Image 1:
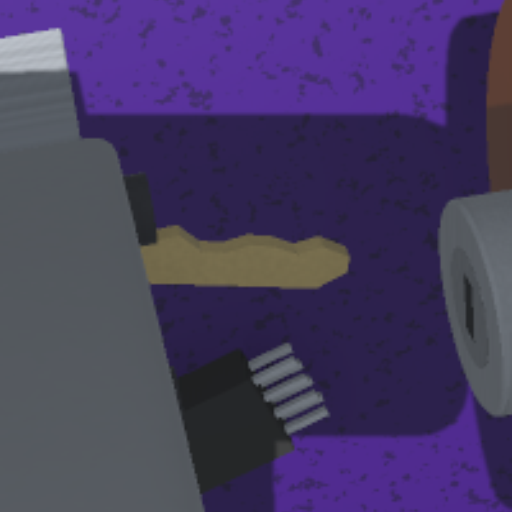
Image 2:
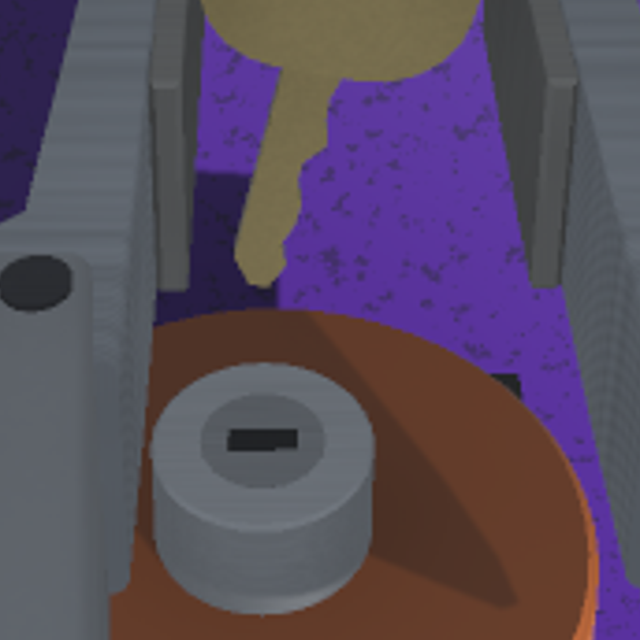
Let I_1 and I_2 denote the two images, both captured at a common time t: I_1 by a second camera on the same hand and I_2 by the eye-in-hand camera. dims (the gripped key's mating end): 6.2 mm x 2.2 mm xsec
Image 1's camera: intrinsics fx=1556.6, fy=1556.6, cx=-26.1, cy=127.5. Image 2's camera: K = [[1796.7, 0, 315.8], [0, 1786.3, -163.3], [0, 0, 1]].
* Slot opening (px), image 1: (469, 307)
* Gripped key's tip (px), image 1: (346, 259)
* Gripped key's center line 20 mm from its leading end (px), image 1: (159, 253)
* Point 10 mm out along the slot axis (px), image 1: (368, 323)
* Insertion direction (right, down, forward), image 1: [0.98, -0.17, -0.06]
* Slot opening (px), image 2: (262, 439)
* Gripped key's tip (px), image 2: (258, 278)
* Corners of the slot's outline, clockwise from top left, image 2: (228, 429), (297, 428), (297, 450), (227, 451)
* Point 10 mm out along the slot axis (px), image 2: (262, 362)
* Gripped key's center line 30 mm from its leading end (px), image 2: (325, 32)
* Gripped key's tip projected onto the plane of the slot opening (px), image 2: (259, 348)
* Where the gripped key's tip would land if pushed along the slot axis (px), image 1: (434, 245)

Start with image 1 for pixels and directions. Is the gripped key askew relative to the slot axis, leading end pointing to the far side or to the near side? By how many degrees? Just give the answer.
Far side, 6 degrees

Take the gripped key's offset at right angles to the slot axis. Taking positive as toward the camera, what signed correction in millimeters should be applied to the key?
+10.5 mm

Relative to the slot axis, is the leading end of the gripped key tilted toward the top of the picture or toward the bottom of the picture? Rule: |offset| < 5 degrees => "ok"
Down

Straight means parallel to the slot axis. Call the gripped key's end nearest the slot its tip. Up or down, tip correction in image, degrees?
Up 11°

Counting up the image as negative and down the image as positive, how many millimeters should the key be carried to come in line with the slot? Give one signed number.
+6.8 mm

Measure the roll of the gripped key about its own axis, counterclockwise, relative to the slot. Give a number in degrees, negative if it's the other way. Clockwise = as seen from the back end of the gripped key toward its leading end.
0

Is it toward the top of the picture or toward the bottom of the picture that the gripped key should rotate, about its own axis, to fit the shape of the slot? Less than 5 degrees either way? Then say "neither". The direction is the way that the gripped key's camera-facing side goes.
neither
